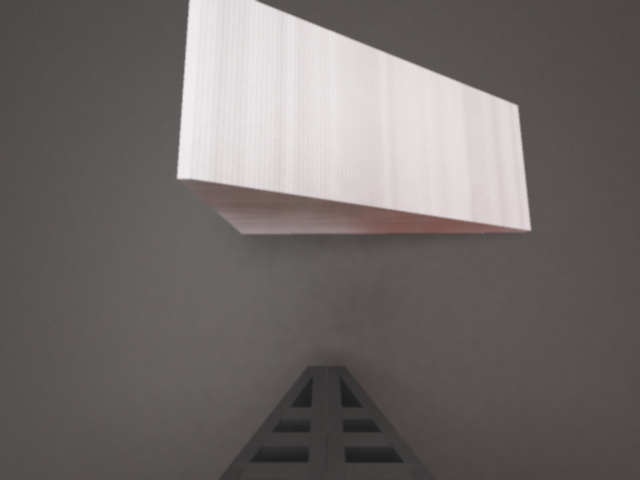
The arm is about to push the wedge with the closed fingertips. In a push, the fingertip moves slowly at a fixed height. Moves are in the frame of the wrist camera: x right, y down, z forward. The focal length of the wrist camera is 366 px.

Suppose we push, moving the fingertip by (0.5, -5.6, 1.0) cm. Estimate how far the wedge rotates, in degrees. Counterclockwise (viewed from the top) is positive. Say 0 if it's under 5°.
0
